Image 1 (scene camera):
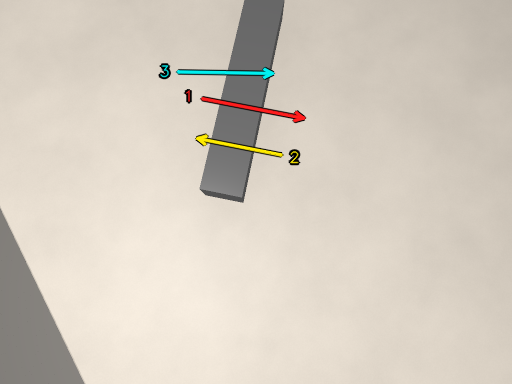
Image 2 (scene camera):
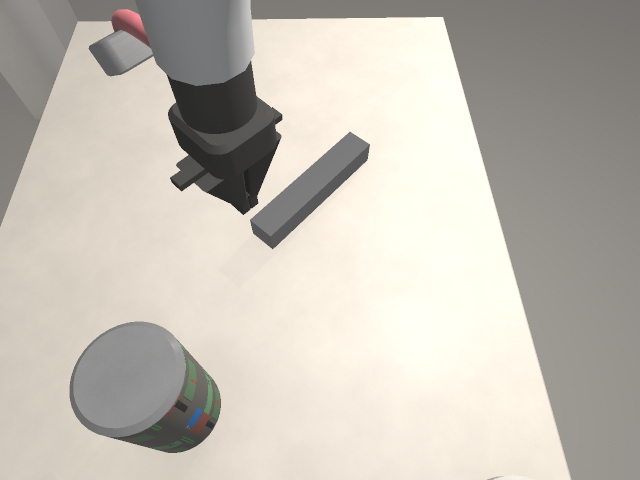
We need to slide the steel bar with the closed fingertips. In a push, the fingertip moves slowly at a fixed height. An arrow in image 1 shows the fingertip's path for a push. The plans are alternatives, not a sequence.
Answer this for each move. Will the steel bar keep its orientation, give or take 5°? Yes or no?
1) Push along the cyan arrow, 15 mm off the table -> No
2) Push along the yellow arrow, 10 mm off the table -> No
